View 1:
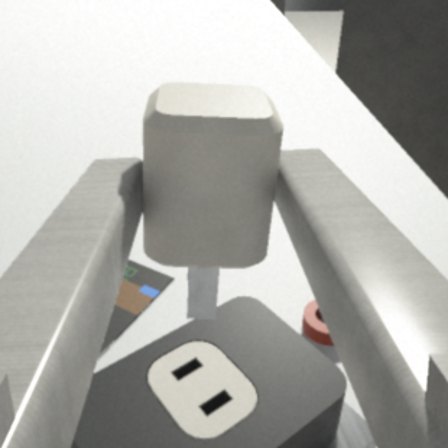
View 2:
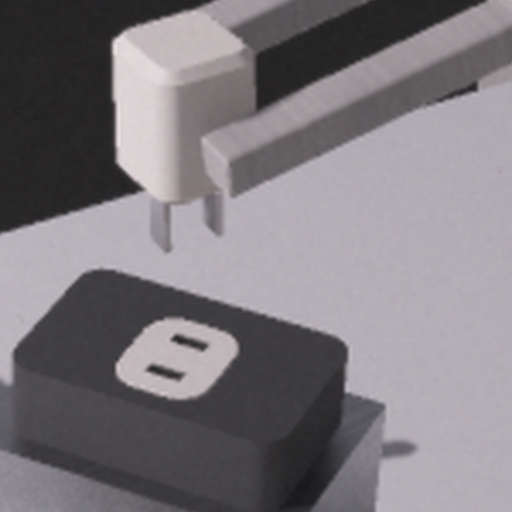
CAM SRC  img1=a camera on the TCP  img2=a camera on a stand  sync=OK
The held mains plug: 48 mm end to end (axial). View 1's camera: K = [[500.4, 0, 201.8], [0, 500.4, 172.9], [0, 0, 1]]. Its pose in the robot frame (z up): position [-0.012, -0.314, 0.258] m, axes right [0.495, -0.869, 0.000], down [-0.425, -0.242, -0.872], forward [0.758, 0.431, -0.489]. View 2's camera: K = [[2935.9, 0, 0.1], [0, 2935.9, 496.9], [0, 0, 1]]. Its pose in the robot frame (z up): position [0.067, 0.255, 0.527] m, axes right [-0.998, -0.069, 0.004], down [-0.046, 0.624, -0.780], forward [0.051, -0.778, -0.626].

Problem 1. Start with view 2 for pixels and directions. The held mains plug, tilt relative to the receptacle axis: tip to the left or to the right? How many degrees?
4° right
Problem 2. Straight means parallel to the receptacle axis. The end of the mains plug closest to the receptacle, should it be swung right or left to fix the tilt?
It should be swung left.
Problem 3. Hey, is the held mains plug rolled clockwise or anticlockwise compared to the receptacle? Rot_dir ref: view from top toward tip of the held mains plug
clockwise
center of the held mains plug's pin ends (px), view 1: (200, 298)
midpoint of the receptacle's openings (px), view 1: (201, 385)
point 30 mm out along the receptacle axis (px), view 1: (200, 299)
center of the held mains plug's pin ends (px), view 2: (187, 238)
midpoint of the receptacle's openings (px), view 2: (177, 357)
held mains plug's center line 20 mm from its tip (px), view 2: (185, 157)
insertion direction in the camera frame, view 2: [0.00, 0.78, 0.63]
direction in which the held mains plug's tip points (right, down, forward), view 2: [0.06, 0.79, 0.60]
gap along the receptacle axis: 31.0 mm
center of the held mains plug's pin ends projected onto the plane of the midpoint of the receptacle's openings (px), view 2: (181, 356)
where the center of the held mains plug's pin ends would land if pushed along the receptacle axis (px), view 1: (200, 387)
